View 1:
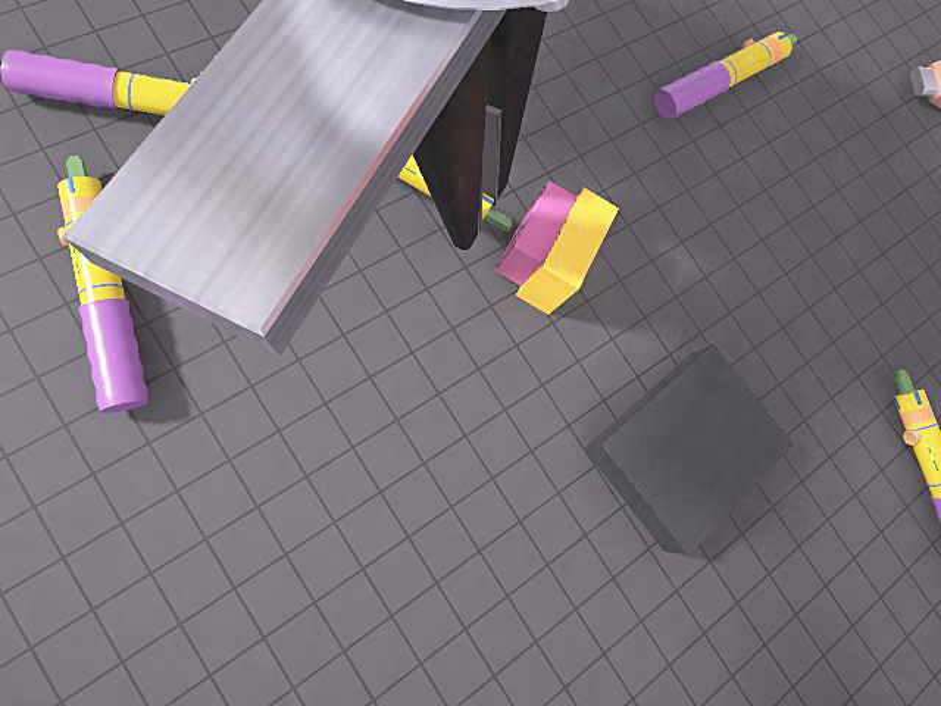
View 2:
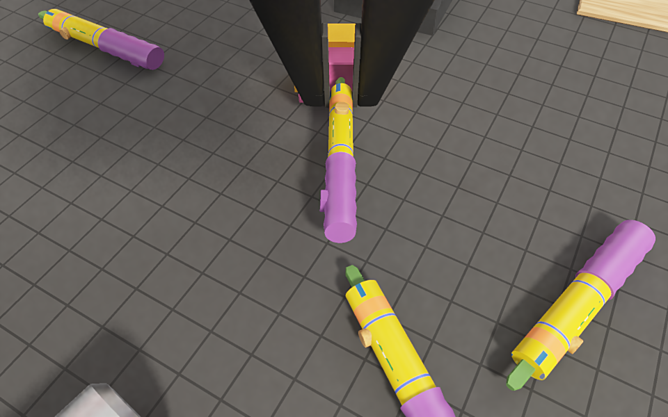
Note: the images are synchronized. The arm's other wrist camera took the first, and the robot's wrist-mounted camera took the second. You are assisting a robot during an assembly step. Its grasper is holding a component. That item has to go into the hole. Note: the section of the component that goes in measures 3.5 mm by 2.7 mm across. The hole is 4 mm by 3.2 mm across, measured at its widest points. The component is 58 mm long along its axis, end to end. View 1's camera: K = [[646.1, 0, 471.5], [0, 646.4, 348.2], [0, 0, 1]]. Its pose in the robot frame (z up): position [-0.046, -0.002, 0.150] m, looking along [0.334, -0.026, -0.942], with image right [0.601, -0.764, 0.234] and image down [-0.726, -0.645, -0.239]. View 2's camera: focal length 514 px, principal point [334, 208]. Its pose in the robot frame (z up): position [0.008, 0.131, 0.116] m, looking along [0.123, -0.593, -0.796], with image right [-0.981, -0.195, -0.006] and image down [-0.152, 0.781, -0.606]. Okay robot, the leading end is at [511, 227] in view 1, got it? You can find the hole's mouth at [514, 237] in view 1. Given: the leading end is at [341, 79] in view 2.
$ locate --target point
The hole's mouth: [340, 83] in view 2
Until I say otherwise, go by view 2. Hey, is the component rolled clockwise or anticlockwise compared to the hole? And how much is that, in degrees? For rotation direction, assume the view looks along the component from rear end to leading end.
4 degrees clockwise

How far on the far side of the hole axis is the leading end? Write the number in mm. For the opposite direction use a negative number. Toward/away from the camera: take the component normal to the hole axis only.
-3.2
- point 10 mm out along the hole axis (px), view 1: [479, 216]
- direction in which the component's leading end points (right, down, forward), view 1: [0.86, 0.50, 0.09]
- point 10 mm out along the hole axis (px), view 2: [340, 104]
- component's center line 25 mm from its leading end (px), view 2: [340, 137]
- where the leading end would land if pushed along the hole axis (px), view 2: [341, 75]
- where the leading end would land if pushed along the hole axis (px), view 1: [518, 232]
